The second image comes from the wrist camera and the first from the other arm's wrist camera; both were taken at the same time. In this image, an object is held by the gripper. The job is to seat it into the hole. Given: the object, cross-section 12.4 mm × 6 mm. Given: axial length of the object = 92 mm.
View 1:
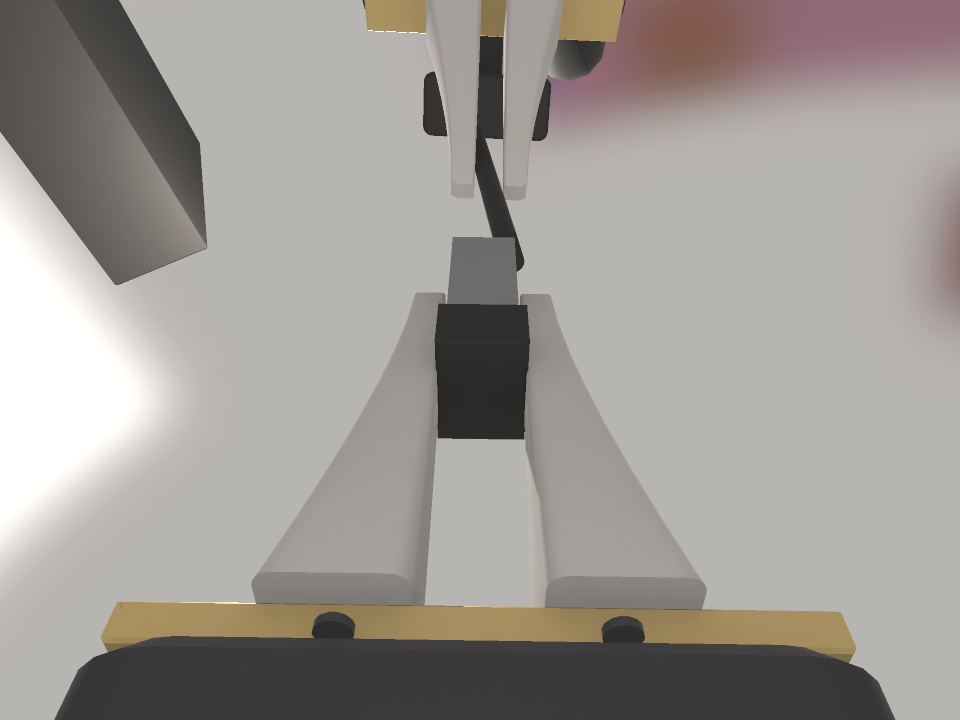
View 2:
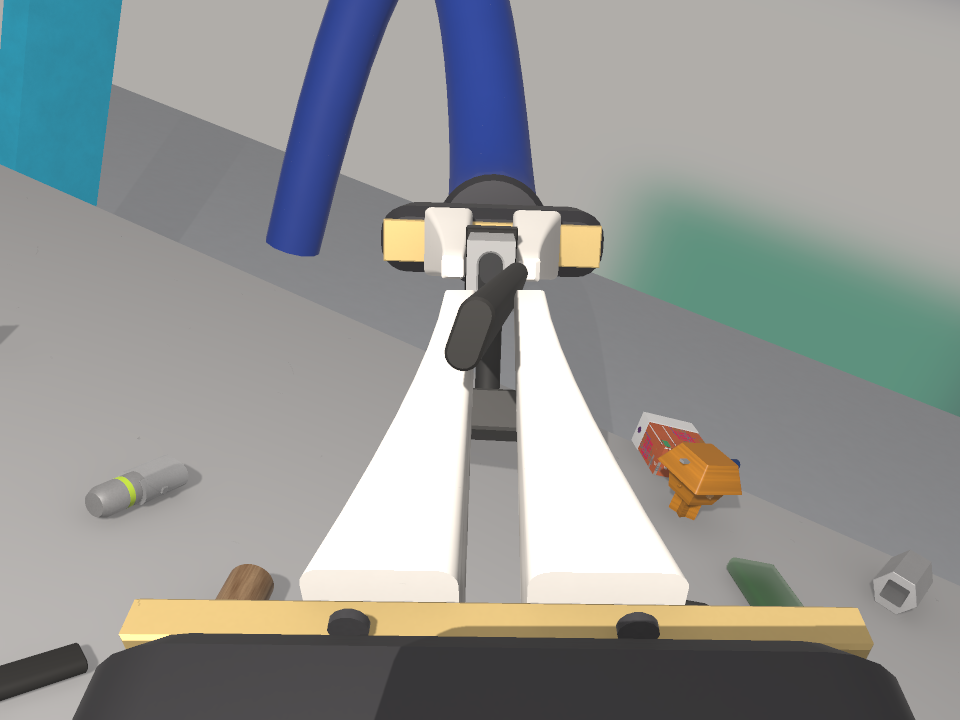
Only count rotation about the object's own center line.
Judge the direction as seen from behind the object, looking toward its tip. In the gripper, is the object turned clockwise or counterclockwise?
clockwise
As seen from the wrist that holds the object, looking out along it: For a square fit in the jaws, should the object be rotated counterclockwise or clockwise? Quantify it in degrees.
20 degrees counterclockwise
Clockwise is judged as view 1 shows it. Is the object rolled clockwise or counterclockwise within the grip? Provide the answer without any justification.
counterclockwise
